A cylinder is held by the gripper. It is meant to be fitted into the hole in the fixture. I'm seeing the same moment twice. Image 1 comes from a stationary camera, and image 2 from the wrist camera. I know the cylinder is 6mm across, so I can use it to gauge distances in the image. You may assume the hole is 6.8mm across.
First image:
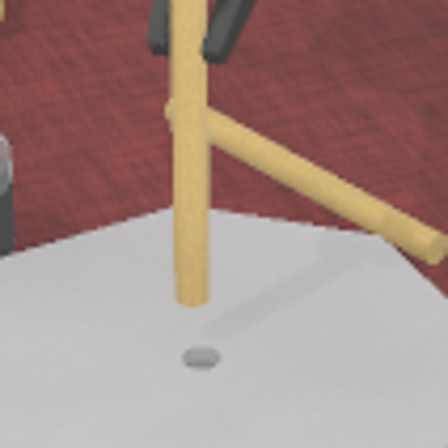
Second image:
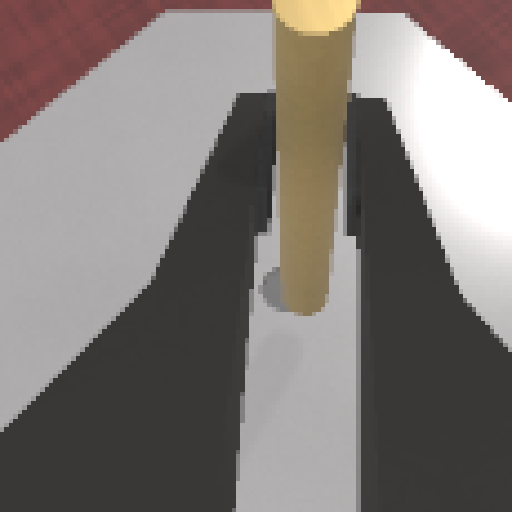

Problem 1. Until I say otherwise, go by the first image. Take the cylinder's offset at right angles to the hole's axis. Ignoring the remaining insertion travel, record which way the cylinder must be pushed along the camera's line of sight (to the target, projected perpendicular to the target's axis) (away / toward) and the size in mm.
Toward, 4.3 mm
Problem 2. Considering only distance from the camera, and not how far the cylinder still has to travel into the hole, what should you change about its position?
Move it closer to the camera
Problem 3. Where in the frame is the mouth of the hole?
(201, 358)
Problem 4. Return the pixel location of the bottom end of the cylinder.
(192, 296)
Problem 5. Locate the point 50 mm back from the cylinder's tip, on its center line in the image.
(189, 41)
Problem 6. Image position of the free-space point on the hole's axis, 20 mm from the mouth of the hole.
(200, 260)
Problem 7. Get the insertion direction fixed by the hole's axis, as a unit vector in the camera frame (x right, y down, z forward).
[0.05, 0.82, 0.57]
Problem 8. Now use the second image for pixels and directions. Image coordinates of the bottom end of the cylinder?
(305, 293)
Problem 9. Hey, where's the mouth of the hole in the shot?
(285, 288)
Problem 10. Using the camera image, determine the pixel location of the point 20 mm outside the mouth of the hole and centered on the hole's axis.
(284, 241)
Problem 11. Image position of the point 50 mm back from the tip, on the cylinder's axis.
(310, 129)
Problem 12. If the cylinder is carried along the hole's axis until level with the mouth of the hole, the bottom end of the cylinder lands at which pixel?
(304, 313)
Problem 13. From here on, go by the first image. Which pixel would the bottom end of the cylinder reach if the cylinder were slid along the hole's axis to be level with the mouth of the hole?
(192, 344)
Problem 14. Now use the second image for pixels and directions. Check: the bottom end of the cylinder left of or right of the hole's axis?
Right
